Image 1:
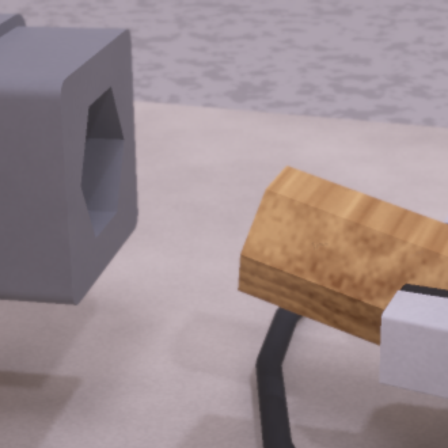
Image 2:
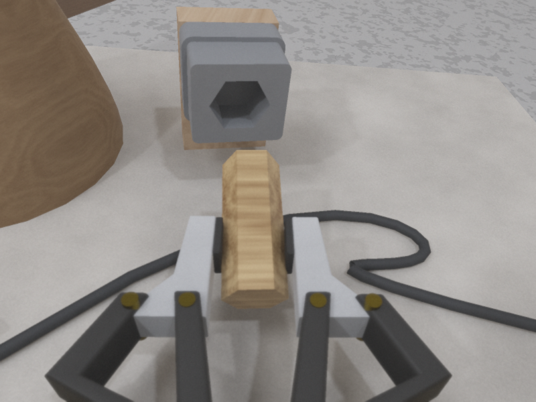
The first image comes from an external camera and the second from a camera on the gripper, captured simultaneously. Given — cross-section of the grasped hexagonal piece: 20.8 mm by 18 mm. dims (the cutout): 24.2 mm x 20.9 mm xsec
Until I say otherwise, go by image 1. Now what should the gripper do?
Tilt the grasped hexagonal piece's rear end 17 degrees toward the top of the picture, pivoting on its tip. Turn it 4 degrees clockwise, as seen from its rear end. Shift the grasped hexagonal piece 9 mm toward the top of the picture and 4 mm to the near side. Then slide it straight in.
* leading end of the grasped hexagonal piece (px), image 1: (262, 228)
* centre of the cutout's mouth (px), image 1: (103, 161)
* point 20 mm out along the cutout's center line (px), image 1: (229, 167)
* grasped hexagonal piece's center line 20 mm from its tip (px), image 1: (383, 273)
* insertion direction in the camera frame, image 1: [-0.97, -0.07, 0.23]
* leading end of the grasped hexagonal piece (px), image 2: (250, 165)
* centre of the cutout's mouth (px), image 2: (240, 105)
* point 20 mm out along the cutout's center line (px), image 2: (249, 135)
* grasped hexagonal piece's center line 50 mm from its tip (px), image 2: (255, 297)
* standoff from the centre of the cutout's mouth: 25 mm
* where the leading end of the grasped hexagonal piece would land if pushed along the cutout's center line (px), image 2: (240, 126)
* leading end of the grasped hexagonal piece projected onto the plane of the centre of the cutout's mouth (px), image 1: (107, 219)

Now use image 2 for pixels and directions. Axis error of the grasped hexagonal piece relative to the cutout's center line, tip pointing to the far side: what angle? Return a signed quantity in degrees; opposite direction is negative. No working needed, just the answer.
-13

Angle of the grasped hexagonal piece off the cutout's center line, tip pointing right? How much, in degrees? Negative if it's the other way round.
11
